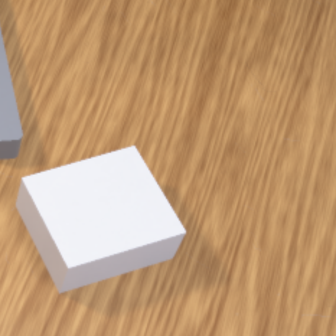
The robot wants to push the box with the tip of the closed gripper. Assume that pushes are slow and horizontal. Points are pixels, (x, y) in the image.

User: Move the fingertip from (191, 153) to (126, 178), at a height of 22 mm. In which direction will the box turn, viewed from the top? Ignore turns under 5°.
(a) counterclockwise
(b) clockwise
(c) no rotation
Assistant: a
